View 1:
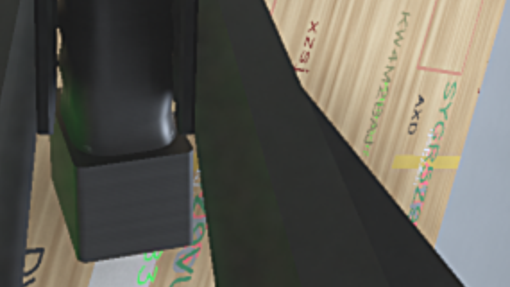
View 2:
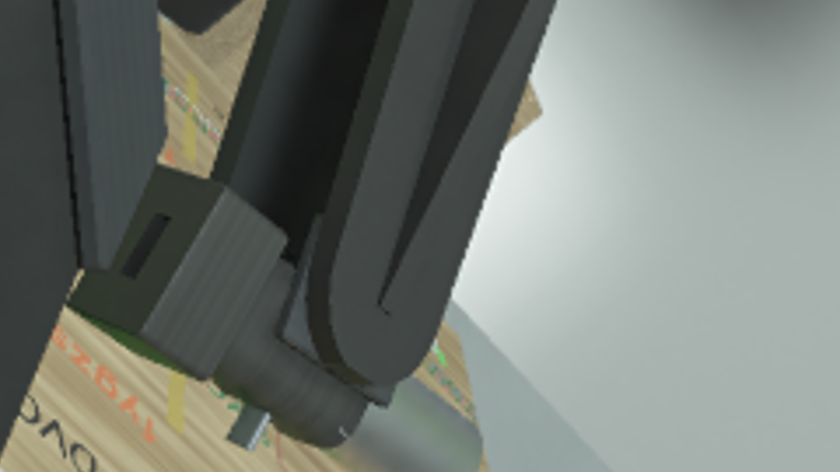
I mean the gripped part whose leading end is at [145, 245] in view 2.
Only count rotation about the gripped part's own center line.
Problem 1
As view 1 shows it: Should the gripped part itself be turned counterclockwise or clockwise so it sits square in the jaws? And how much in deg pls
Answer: Clockwise, 13°
